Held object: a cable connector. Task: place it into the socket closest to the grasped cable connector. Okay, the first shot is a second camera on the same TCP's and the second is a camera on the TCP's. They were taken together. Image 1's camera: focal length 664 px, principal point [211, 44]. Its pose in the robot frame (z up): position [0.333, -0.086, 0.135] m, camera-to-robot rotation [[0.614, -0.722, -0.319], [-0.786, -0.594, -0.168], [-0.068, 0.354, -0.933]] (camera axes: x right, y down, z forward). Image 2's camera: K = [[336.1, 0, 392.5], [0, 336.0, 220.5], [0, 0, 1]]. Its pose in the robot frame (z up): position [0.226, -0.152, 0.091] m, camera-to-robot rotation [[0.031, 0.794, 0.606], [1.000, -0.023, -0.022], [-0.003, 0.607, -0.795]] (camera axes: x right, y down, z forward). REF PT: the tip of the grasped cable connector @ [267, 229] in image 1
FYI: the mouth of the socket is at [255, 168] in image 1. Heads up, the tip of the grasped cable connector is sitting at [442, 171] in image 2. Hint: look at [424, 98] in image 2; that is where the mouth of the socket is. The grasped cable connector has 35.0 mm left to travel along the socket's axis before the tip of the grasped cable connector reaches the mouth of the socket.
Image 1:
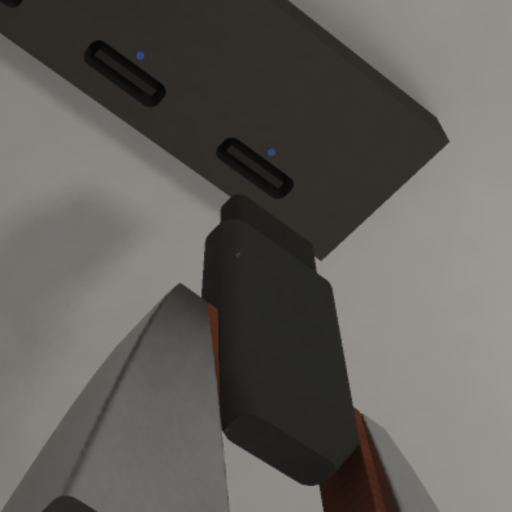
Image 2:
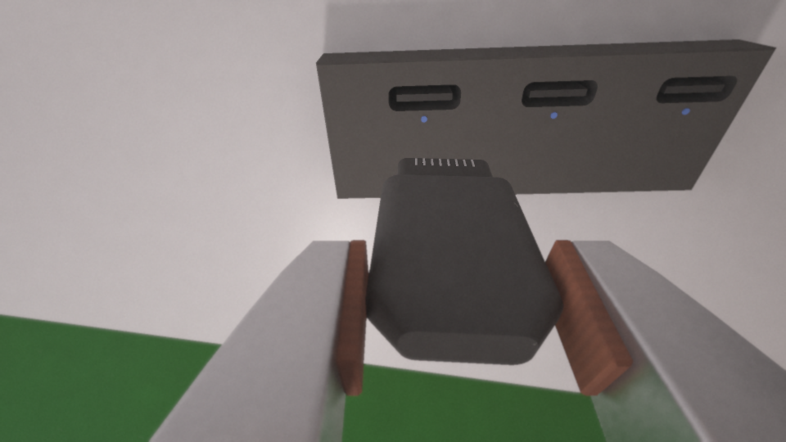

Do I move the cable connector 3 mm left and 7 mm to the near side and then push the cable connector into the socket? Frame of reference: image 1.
No. That move goes the wrong way. Swing the cable connector's tail end 2.4° to the near side, pivoting on its leading end. Move the cable connector 3 mm left and 7 mm to the far side. Then guide it straight in.
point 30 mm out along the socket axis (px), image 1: [254, 240]
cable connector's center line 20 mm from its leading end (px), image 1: [271, 300]
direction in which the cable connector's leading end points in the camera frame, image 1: [0.04, -0.39, 0.92]
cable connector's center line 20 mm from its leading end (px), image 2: [448, 219]
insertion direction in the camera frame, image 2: [0.00, -0.61, 0.79]
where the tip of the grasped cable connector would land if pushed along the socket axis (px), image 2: [430, 119]
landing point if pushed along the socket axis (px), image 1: [265, 146]
